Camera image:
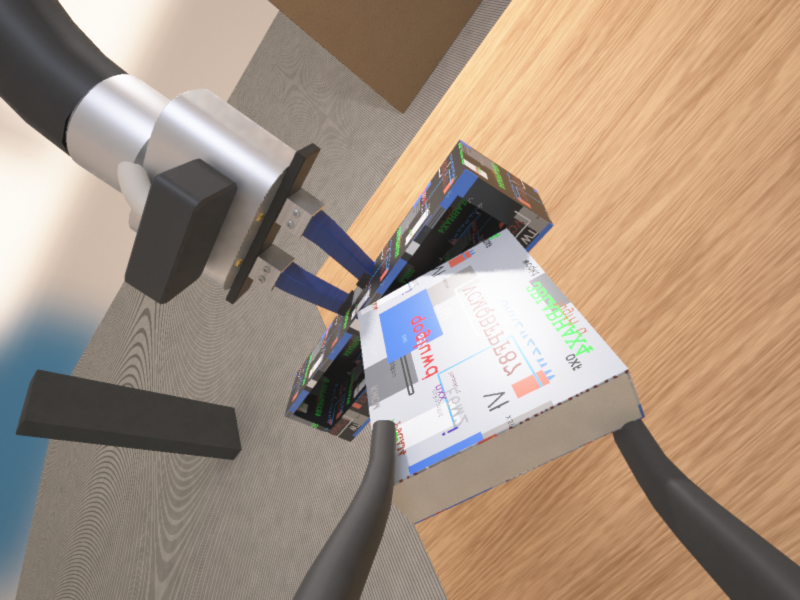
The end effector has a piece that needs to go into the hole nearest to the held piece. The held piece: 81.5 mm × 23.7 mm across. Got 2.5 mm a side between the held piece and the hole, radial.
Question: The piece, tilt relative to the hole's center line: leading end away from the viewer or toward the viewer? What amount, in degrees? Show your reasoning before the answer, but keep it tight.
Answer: Leading end at x=440, y=288
50 mm back along its center line: x=468, y=352
If it were straight, that would be at x=444, y=362
The difference has a component of 7.0 px toward the viewer
At about 1.78 px/mm, that's 7.0 / 1.78 = 3.9 mm
Its rear end leans asin(3.9 / 50) = 4° that way, so its leading end points away from the viewer
Answer: Away, 4°
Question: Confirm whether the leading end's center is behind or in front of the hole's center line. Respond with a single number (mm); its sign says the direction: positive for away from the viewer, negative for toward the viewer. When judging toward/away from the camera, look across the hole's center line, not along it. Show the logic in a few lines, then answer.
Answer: Leading end at x=440, y=288, hole at x=430, y=276
Gap along the axis ≈ 10.3 mm
Pushed straight in, it lands at x=439, y=277
Its miss has a component of 1.4 px away from the viewer
Scale that way ≈ 1.62 px/mm
Offset = 1.4 / 1.62 = 0.9 mm
Answer: +0.9
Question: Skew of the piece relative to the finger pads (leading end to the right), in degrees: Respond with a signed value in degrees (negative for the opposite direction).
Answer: -9
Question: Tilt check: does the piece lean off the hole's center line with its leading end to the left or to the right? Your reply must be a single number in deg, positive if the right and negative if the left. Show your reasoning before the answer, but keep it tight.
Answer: Leading end at x=440, y=288
50 mm back along its center line: x=468, y=352
If it were straight, that would be at x=444, y=362
The difference has a component of 23.6 px to the right
At about 2.51 px/mm, that's 23.6 / 2.51 = 9.4 mm
Its rear end leans asin(9.4 / 50) = 11° that way, so its leading end points to the left
Answer: -11
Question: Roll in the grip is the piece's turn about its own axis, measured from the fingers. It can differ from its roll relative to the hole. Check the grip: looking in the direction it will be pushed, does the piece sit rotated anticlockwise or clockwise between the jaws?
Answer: It sits rotated anticlockwise between the jaws.
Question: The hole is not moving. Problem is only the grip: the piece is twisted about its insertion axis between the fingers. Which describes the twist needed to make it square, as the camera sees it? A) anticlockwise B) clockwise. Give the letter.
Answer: B
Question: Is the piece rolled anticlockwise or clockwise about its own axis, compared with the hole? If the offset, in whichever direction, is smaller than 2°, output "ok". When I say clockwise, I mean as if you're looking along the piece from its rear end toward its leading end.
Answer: Clockwise
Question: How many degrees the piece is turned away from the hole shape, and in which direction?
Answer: 30° clockwise
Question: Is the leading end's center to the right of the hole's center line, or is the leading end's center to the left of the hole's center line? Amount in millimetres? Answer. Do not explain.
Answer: Right, 4.8 mm
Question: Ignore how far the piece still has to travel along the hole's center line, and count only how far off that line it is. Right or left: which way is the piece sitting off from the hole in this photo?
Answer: right
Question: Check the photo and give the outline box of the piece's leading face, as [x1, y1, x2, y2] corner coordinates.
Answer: [357, 228, 524, 343]
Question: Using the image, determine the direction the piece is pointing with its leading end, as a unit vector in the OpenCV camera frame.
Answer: [-0.15, -0.53, 0.84]
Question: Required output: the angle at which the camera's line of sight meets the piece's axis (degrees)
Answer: 34°
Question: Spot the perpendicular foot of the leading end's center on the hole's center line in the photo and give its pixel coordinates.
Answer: x=430, y=287
